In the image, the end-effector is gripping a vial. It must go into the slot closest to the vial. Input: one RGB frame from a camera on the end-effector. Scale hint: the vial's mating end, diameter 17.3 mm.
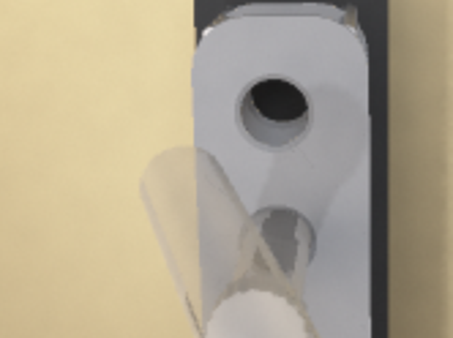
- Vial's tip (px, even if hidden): (181, 184)
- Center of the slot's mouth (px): (274, 113)
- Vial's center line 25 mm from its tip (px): (205, 233)
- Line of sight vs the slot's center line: 12°
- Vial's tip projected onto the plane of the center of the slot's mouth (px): (221, 114)
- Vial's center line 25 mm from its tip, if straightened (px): (161, 219)
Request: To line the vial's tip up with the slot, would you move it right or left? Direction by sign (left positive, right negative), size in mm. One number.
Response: -14
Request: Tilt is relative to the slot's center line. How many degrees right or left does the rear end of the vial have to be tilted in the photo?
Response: 18° left.
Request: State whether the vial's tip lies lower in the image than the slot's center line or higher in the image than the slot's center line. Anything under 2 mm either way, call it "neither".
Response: neither
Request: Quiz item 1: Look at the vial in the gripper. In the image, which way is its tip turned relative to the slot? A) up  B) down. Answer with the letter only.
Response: A
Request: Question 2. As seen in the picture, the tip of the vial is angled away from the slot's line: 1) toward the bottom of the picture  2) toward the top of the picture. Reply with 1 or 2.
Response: 2
